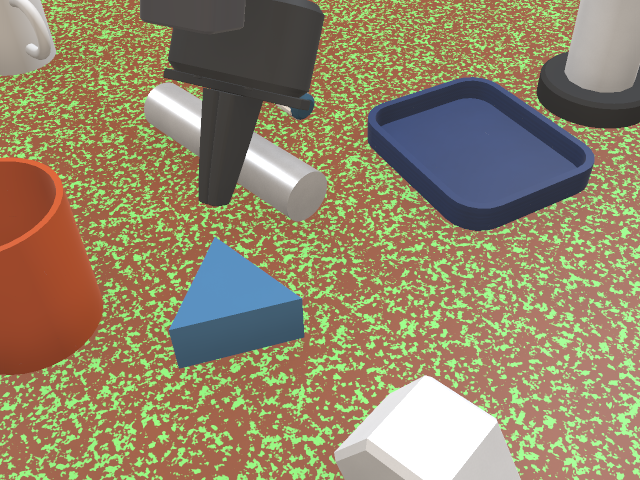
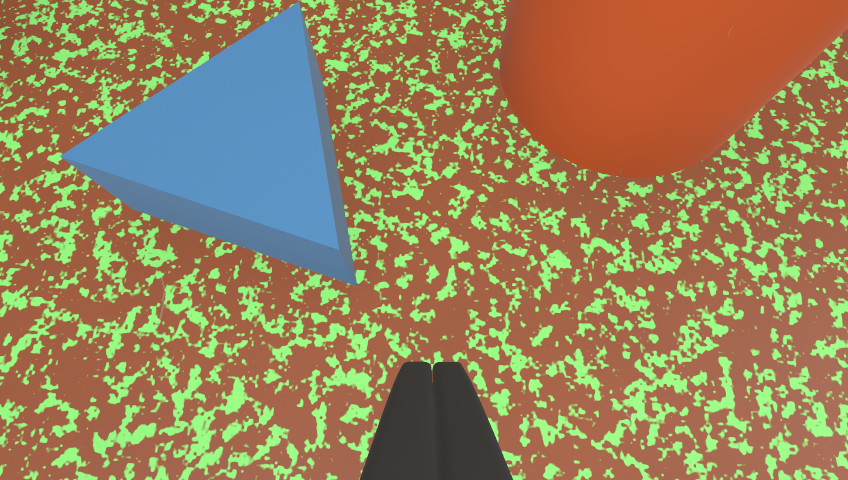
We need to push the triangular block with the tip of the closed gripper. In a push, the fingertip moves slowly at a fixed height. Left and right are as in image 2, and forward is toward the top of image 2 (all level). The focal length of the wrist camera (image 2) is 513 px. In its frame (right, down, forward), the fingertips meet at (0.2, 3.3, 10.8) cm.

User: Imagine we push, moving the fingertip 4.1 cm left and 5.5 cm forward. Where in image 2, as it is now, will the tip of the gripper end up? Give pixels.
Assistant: (263, 165)

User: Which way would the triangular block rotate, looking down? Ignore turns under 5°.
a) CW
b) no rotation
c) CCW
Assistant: c

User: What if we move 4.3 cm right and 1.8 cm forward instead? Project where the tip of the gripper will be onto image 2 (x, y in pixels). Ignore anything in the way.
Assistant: (622, 316)

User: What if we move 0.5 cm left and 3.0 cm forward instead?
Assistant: (408, 264)
